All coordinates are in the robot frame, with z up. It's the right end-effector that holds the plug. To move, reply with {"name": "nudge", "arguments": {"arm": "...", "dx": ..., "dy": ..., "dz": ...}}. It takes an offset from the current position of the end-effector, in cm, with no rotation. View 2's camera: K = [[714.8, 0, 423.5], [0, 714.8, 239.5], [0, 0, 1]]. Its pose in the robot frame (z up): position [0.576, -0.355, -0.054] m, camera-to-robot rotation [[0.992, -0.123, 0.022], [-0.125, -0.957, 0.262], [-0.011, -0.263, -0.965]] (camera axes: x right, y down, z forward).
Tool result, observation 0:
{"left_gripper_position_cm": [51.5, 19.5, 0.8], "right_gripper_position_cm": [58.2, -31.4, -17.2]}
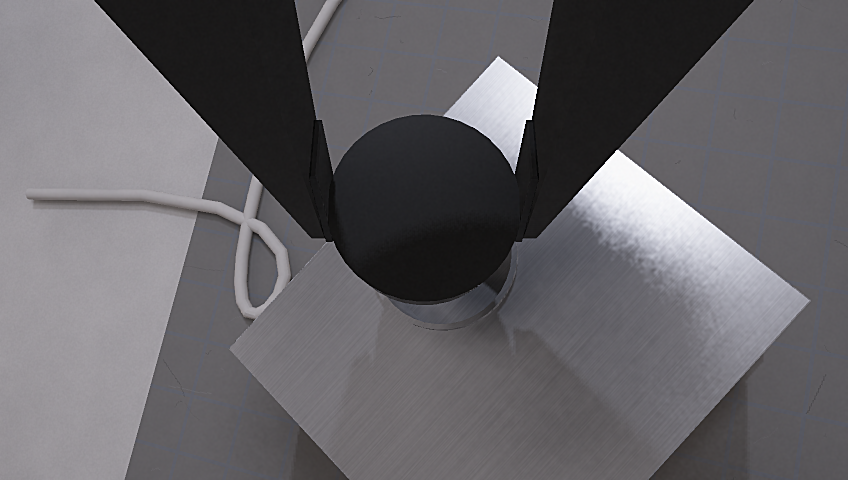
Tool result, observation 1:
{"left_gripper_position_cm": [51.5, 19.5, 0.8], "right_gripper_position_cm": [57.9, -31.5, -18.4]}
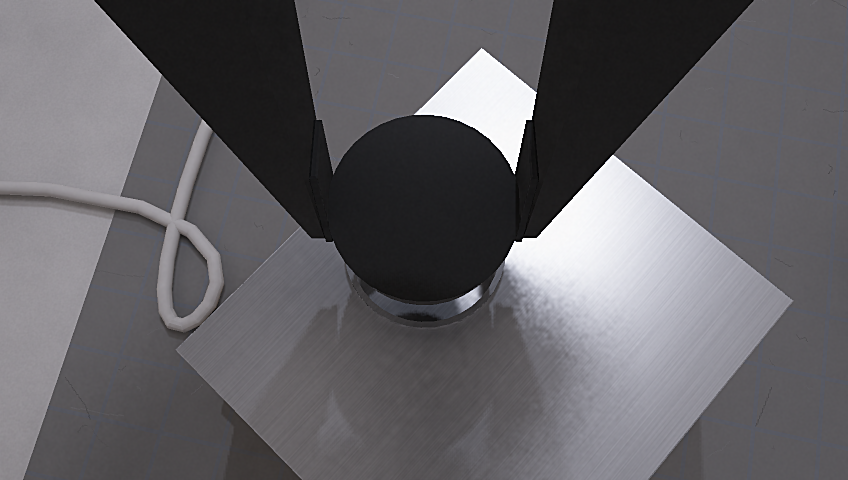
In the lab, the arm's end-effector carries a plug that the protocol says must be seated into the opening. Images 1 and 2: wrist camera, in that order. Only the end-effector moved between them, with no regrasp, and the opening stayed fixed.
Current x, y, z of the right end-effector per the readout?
[57.9, -31.5, -18.4]

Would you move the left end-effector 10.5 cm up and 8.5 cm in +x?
{"name": "nudge", "arguments": {"arm": "left", "dx": 8.5, "dy": 0.0, "dz": 10.5}}

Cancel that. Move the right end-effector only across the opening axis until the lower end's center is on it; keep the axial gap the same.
{"name": "nudge", "arguments": {"arm": "right", "dx": 0.0, "dy": 0.0, "dz": 0.0}}
